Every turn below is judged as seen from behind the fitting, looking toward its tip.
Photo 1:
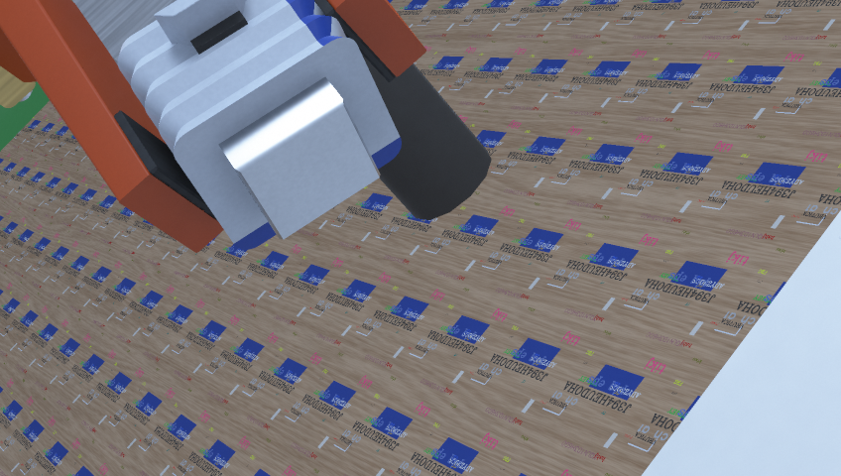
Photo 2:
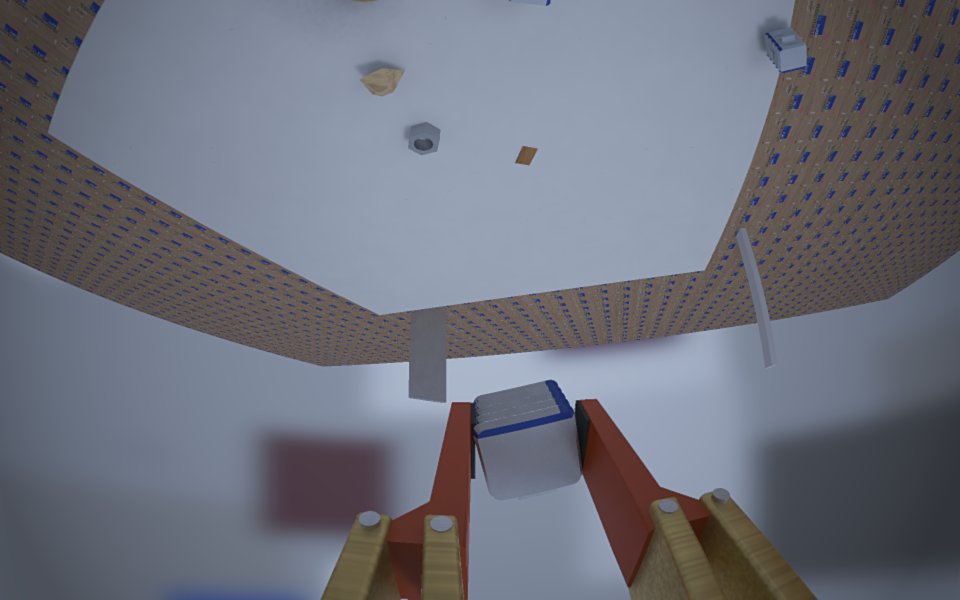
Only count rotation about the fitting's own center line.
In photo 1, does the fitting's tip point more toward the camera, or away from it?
toward
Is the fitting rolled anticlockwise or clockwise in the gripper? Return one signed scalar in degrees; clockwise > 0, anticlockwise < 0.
-13
